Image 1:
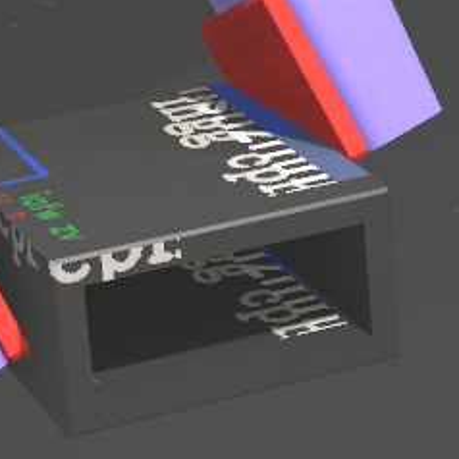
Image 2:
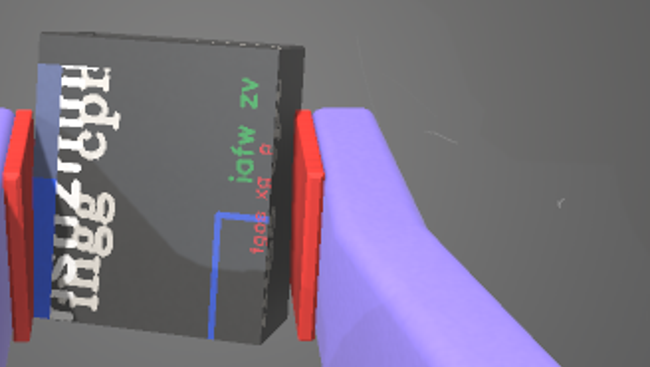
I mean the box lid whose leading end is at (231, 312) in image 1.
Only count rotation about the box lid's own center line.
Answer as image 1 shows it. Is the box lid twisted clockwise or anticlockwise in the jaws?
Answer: clockwise
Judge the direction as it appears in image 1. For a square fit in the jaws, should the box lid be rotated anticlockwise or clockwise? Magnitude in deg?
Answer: anticlockwise, 17°
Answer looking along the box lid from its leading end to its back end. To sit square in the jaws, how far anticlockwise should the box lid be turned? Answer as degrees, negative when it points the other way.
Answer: +17
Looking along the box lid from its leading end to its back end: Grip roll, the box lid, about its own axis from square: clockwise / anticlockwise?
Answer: clockwise
